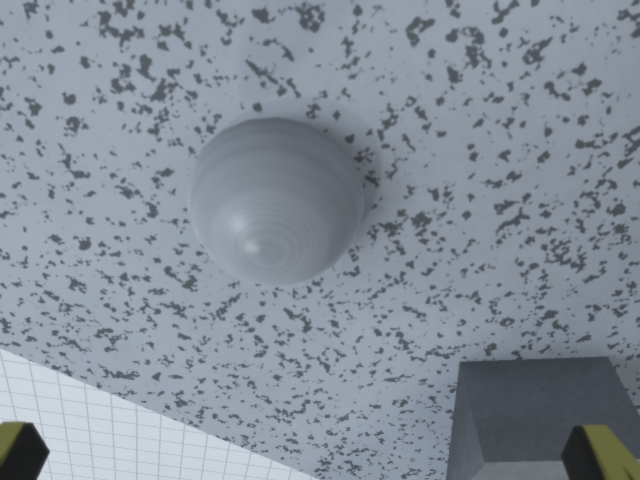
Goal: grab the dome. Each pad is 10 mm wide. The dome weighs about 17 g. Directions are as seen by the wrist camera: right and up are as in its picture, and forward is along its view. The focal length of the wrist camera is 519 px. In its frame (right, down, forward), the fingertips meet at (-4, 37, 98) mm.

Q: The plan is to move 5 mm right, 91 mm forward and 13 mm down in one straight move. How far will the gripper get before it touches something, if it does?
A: About 68 mm

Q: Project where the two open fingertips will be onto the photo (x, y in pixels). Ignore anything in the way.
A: (189, 378) and (461, 379)

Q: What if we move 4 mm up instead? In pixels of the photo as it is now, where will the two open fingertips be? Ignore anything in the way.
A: (42, 413) and (566, 416)

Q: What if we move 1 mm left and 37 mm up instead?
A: (35, 243) and (558, 240)
